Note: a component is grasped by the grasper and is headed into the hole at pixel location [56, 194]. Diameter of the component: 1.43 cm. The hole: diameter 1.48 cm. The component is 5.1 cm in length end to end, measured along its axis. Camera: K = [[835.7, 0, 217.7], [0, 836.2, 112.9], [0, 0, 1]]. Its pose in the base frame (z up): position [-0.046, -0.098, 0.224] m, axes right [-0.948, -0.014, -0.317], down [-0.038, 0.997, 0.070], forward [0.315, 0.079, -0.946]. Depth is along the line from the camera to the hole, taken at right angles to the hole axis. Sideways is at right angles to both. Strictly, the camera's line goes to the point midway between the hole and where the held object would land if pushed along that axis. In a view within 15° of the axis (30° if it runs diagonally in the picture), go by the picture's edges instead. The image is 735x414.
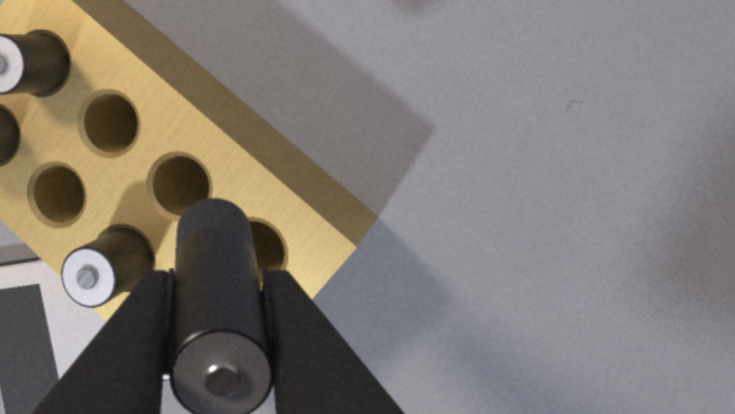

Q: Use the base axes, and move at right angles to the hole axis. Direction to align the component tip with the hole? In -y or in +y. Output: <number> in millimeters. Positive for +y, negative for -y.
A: 2.7
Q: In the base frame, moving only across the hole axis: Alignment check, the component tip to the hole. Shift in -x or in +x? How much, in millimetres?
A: +x, 55.1 mm
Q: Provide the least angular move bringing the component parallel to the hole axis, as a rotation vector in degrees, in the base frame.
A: [10, 20, 0]
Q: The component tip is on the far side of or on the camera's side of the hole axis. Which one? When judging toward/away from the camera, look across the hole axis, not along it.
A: camera's side
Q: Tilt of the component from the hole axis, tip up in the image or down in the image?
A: up
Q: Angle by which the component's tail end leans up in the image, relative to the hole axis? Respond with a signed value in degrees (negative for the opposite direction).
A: -17.5
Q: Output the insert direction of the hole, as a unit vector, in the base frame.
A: [0.00, 0.00, -1.00]
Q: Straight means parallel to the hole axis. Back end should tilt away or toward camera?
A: away
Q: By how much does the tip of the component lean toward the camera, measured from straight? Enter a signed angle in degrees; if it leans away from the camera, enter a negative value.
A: -14.3°
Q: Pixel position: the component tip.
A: (213, 232)
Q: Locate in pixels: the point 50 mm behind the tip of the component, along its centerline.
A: (222, 376)
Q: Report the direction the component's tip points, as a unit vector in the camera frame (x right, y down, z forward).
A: [-0.03, -0.25, 0.97]
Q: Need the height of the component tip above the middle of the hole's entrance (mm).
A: 37.4 mm
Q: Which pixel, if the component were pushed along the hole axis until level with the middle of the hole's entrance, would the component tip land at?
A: (265, 199)
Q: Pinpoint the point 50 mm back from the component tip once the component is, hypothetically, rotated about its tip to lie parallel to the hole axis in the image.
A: (94, 308)
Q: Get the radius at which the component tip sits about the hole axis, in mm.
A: 55.1 mm
